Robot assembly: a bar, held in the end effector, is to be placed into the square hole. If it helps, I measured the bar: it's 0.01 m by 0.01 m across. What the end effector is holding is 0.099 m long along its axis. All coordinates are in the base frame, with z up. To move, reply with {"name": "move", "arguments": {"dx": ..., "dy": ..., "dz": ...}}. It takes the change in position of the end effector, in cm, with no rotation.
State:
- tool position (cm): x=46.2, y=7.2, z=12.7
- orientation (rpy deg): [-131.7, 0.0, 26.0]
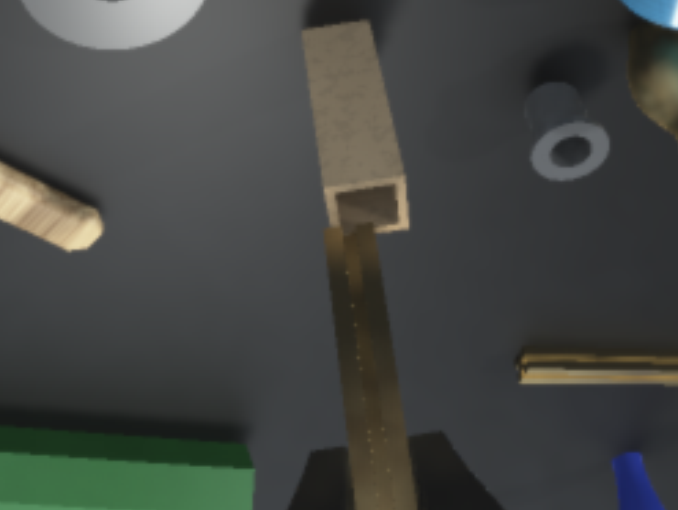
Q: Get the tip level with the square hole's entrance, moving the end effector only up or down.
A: {"name": "move", "arguments": {"dx": 0.0, "dy": 0.0, "dz": -0.1}}
